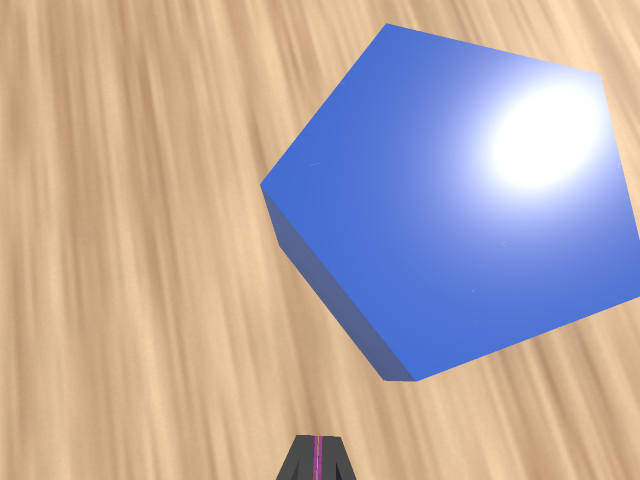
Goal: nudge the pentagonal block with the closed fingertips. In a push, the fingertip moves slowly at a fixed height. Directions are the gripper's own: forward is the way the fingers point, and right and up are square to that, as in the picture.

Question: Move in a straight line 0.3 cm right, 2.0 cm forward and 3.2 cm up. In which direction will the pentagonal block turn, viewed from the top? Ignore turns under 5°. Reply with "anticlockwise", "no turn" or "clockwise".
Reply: clockwise

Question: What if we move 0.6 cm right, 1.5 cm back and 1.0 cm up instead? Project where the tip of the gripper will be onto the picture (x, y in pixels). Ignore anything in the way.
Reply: (350, 454)
